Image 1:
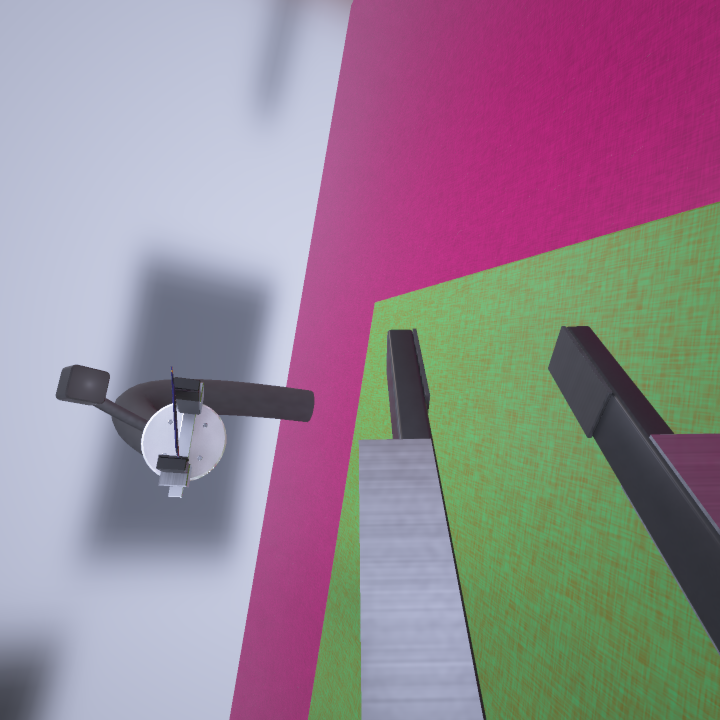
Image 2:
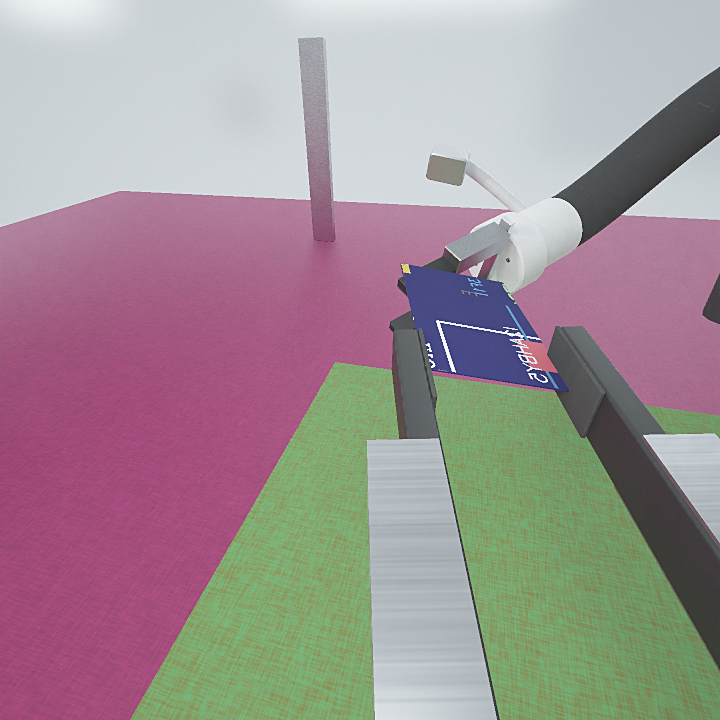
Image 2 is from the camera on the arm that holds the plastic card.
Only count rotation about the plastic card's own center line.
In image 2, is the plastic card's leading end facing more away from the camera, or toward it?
Away
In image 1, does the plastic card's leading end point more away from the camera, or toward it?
Toward
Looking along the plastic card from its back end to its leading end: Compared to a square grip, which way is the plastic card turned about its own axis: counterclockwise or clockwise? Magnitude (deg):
Clockwise, 13°
